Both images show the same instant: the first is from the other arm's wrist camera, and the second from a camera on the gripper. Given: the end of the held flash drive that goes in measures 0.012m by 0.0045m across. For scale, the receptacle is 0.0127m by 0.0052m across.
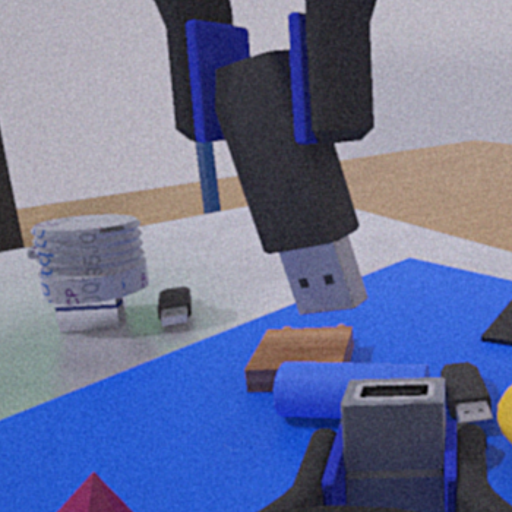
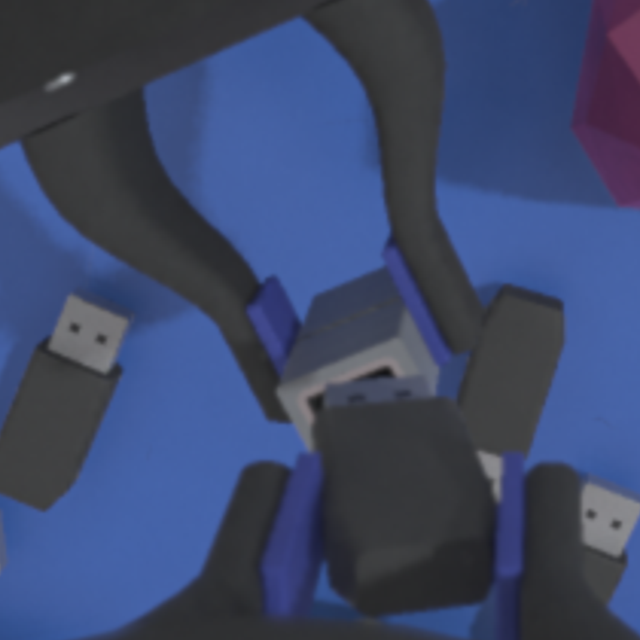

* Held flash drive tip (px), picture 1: (333, 307)
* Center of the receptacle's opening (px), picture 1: (394, 390)
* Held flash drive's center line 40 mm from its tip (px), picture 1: (259, 77)
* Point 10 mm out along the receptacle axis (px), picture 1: (392, 340)
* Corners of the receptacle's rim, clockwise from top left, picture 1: (362, 385), (428, 383), (427, 396), (358, 397)
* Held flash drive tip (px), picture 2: (375, 396)
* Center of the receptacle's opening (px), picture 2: (355, 397)
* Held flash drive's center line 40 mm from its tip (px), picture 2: (419, 562)
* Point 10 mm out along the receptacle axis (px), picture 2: (344, 435)
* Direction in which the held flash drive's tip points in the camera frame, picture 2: [-0.23, -0.16, 0.96]
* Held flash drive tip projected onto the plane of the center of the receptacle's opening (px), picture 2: (392, 325)
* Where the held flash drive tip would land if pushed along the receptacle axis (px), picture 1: (339, 410)
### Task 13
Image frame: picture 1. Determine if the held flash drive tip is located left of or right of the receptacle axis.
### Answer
Left
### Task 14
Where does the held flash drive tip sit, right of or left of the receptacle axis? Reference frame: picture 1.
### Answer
Left
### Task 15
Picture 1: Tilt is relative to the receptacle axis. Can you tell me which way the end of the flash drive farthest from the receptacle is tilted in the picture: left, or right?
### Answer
Left
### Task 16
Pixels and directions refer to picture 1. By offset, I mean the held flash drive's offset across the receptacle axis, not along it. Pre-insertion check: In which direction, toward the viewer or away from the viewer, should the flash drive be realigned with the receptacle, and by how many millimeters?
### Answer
Away from the viewer, 5.9 mm
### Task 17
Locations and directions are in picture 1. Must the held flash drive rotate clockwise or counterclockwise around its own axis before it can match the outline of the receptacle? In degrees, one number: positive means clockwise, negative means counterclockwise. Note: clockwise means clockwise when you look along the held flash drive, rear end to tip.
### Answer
-24
